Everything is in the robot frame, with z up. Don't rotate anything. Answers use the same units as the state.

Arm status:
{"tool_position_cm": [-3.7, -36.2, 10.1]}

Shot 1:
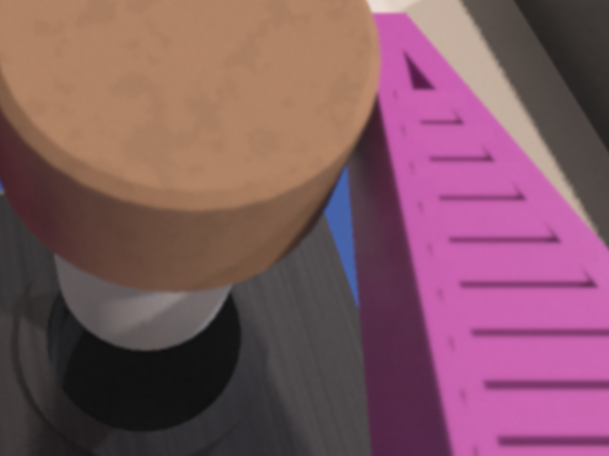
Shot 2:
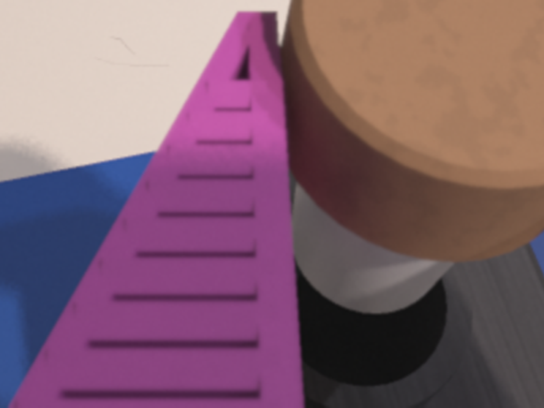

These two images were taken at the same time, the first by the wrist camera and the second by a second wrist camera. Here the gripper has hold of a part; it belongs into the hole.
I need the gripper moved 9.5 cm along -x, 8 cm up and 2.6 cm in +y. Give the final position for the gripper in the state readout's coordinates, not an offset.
[-13.2, -33.6, 18.1]
